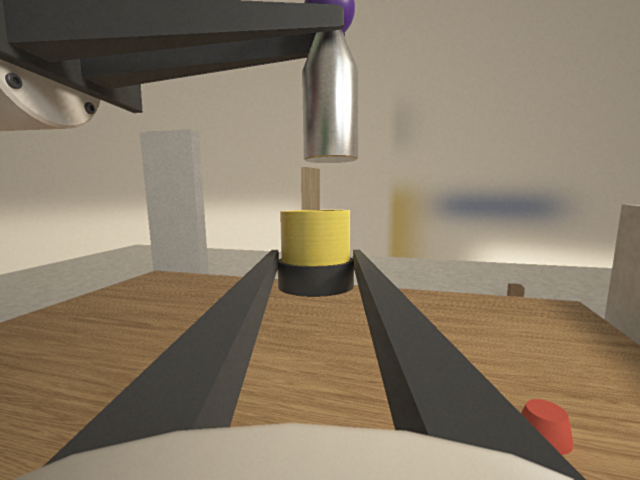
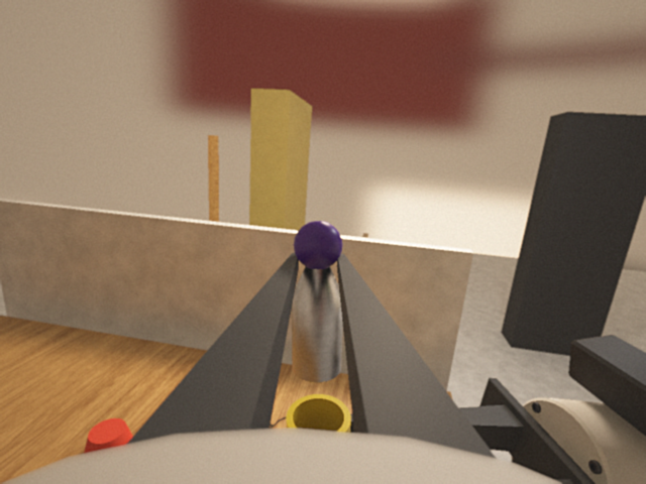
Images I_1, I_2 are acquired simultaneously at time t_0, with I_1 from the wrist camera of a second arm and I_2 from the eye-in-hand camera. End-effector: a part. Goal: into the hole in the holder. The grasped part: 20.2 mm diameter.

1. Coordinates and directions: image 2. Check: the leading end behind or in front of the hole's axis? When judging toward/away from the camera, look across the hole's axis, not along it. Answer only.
behind
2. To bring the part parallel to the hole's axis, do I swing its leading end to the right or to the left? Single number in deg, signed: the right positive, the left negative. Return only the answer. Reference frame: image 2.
0
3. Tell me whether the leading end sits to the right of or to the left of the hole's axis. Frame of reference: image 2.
left
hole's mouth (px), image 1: (314, 210)
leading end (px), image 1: (330, 160)
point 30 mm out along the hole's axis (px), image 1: (313, 127)
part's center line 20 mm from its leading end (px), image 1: (330, 103)
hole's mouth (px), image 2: (318, 416)
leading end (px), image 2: (316, 367)
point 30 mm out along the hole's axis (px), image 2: (319, 351)
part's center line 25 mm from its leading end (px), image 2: (317, 311)
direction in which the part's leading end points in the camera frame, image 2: [-0.01, 0.96, 0.27]
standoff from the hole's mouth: 18.5 mm
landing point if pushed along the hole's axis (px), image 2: (316, 405)
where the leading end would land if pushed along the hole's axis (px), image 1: (331, 210)
